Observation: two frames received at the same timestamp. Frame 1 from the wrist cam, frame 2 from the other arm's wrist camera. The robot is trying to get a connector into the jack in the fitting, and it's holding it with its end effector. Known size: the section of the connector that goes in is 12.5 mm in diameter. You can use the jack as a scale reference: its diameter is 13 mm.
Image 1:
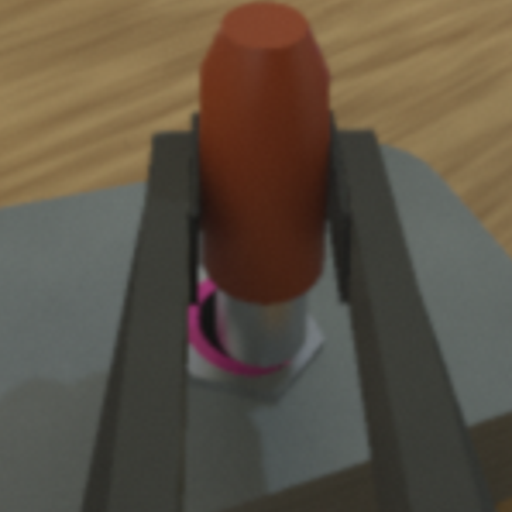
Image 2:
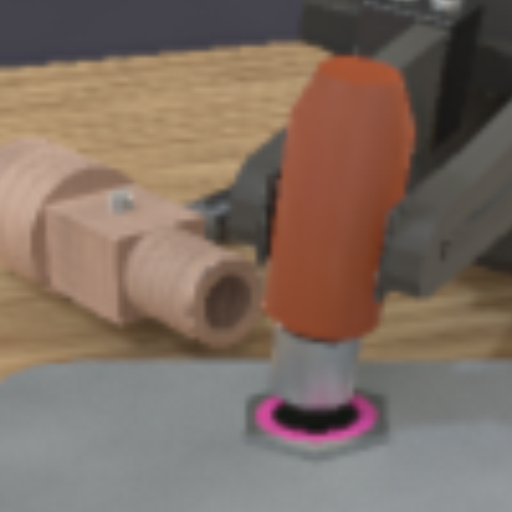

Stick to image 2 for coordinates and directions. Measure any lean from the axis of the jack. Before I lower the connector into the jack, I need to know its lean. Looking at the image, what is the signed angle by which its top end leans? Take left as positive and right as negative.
-8°
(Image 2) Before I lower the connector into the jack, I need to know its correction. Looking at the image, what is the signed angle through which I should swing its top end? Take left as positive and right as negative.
8°
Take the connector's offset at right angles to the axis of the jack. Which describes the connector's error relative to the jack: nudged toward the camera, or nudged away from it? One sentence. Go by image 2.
It's nudged away from the camera.
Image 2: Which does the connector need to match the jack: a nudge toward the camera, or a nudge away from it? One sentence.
It needs a nudge toward the camera.
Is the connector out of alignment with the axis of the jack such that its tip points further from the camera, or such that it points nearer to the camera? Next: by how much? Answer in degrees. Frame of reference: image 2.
further, 3 degrees
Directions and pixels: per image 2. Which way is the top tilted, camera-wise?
Toward the camera.
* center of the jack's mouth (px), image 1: (242, 322)
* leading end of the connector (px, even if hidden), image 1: (262, 338)
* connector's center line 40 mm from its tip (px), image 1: (264, 85)
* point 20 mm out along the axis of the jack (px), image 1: (264, 203)
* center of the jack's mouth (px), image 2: (316, 414)
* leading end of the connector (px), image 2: (308, 397)
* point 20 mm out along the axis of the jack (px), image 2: (316, 284)
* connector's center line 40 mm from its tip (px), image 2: (349, 136)
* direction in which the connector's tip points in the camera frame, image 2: [-0.12, 0.83, 0.55]
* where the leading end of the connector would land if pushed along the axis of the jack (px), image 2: (308, 402)
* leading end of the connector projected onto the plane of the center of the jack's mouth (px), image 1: (261, 343)
